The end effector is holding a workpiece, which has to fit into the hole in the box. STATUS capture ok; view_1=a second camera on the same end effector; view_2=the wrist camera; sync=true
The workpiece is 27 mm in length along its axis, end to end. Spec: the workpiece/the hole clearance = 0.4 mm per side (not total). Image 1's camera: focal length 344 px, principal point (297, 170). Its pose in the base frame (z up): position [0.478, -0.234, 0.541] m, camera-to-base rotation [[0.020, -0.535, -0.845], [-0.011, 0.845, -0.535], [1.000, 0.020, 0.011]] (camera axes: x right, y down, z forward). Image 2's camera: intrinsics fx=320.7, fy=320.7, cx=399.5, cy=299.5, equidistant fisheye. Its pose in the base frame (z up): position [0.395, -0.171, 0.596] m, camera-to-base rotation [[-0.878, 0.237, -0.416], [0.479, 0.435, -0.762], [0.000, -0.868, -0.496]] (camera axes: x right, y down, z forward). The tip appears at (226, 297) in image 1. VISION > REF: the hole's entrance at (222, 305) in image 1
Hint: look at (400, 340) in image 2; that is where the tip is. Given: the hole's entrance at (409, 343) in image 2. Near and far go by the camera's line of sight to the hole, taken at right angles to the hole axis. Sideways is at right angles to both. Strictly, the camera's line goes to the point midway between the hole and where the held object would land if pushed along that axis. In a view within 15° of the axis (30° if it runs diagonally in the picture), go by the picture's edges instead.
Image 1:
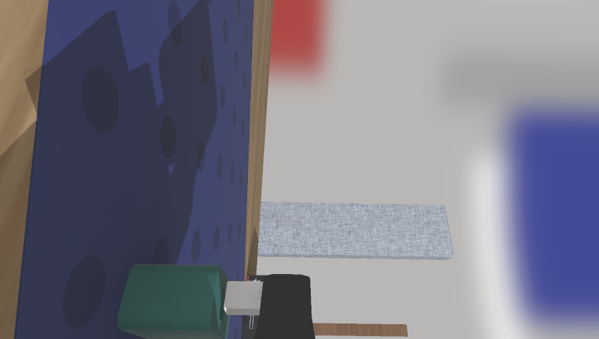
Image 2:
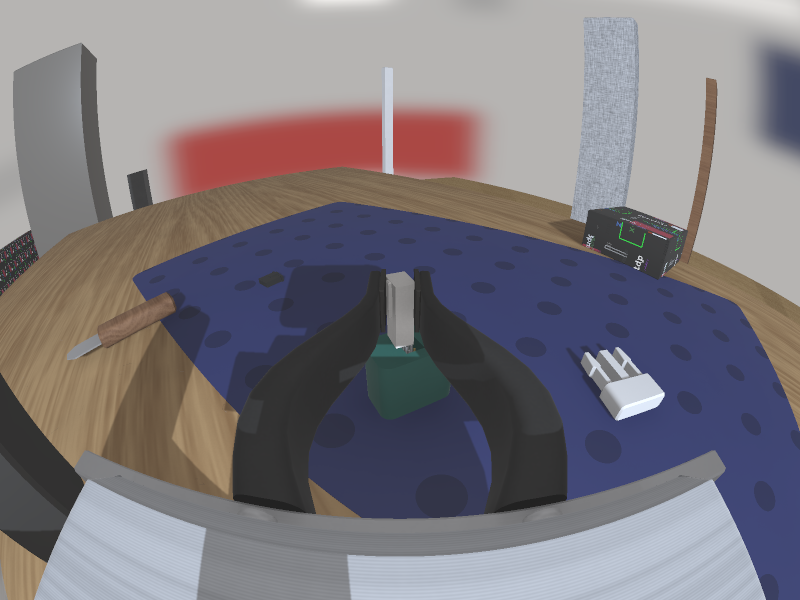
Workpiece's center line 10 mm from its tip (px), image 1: (253, 298)
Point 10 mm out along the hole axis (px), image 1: (249, 305)
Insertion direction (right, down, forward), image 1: [-1.00, -0.02, -0.01]
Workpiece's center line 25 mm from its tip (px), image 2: (400, 285)
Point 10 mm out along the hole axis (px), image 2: (409, 323)
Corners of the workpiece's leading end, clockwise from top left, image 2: (387, 335), (404, 331), (413, 344), (396, 349)
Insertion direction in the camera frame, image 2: [0.00, 0.87, 0.50]
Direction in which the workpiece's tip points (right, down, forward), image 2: [0.00, 0.87, 0.50]
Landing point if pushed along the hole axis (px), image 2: (400, 343)
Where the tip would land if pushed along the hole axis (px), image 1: (222, 297)
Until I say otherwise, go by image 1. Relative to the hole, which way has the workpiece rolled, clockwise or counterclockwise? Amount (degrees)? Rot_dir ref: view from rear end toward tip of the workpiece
Clockwise, 6.8°
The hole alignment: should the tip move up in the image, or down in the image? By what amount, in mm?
Down, 2.5 mm
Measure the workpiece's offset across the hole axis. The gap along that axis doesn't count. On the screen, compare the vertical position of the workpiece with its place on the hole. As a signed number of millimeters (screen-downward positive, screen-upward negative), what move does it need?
+2.5 mm
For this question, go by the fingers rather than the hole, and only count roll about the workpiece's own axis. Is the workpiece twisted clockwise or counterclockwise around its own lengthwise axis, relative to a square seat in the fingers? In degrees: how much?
Counterclockwise, 21.8°
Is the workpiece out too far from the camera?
No
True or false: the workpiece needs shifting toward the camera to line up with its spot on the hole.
False
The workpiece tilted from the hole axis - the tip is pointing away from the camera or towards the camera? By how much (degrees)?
0.0°
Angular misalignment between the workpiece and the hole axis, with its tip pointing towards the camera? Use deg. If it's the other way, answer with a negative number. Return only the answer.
0.0
